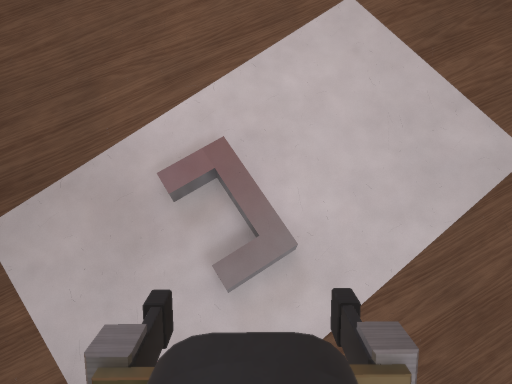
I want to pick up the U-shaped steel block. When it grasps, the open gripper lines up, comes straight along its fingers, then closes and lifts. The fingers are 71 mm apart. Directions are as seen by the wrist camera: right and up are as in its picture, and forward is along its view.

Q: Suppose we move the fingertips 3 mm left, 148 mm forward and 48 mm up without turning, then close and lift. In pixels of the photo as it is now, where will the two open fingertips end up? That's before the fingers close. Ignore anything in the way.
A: [207, 198] and [292, 198]

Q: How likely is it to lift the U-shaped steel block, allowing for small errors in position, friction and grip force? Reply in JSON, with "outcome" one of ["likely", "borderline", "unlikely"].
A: {"outcome": "borderline"}

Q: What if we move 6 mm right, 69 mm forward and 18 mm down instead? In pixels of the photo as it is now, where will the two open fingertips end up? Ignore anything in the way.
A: [205, 305] and [318, 304]

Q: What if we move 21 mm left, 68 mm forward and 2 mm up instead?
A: [163, 273] and [276, 272]

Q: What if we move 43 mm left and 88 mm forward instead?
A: [137, 270] and [242, 269]

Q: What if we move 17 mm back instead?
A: [164, 323] and [338, 321]
